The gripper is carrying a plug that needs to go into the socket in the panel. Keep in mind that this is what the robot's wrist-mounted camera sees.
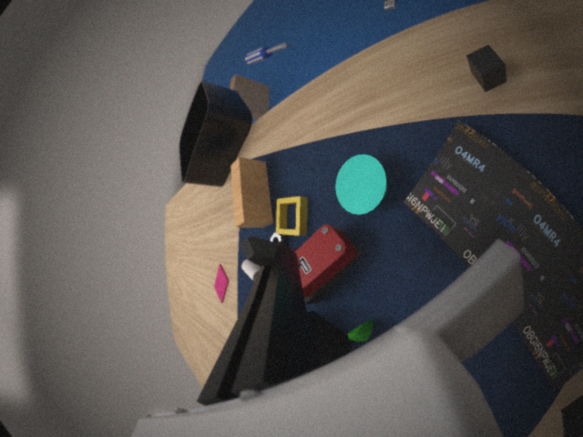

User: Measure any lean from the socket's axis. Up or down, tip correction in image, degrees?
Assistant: Down 2°

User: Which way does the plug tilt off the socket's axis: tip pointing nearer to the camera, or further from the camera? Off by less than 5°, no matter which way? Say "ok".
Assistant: ok

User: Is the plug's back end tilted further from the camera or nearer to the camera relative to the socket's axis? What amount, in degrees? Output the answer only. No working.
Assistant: nearer, 1°

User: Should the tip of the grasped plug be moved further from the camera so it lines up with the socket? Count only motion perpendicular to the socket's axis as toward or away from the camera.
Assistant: yes

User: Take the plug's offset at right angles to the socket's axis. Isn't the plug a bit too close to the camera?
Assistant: Yes

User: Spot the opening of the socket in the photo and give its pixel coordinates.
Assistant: (304, 265)

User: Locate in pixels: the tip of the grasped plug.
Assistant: (295, 259)

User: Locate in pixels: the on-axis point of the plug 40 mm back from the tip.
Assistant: (249, 248)

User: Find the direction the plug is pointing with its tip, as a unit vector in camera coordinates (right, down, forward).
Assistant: [0.54, 0.26, 0.80]

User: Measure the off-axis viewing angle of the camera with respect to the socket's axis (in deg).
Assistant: 32°

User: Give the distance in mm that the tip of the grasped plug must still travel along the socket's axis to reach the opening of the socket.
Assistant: 35.0 mm

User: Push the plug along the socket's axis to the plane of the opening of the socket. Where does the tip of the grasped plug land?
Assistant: (321, 265)

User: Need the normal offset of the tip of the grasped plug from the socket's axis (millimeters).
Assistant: 15.0 mm
